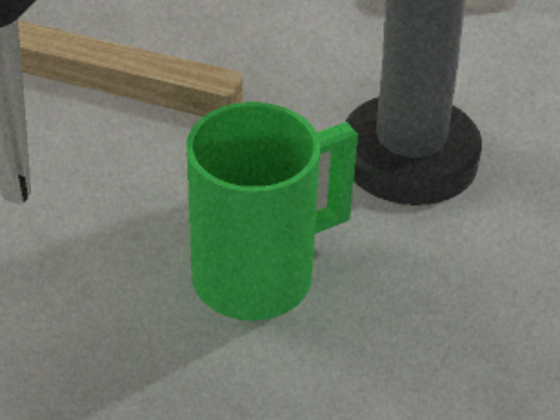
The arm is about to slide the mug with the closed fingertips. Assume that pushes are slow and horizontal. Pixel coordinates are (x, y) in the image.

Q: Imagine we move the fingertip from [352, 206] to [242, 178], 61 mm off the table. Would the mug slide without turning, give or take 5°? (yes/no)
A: no

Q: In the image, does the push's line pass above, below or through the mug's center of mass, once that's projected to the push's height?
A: Above it

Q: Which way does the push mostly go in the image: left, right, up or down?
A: left
